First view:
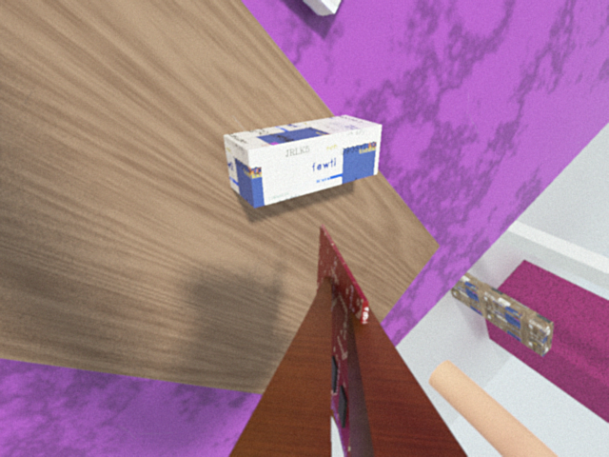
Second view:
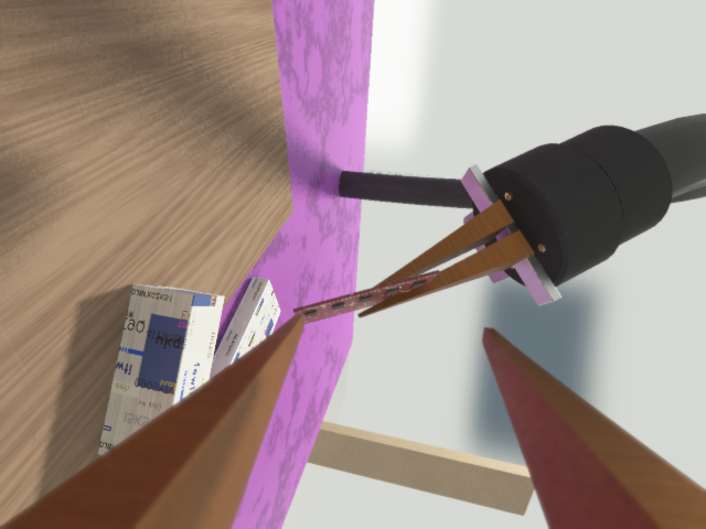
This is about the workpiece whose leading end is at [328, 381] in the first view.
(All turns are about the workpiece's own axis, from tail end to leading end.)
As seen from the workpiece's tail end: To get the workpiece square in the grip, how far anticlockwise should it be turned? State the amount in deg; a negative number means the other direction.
-11.1

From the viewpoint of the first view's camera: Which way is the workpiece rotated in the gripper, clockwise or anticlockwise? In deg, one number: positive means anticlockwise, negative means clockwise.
11.1

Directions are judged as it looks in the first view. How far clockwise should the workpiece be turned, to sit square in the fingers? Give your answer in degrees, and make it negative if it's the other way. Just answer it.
11.1
